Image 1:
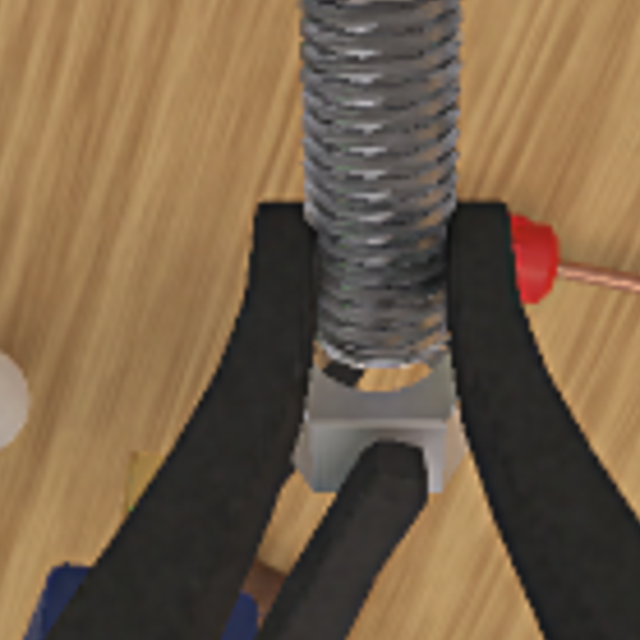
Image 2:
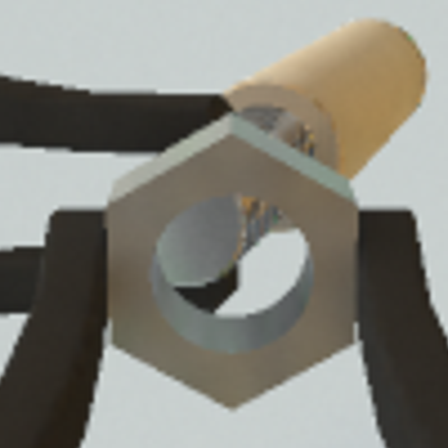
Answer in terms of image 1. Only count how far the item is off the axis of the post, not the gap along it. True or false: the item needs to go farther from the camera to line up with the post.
False

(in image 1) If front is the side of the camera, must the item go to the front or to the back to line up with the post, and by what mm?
To the front, 8 mm.

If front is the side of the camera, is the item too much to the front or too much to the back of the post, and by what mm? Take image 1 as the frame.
Too much to the back, 8 mm.

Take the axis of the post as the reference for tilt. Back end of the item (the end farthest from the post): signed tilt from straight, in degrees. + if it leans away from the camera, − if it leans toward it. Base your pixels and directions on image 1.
14.3°

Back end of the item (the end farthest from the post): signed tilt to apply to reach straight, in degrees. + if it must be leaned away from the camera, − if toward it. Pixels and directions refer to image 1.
-14.3°
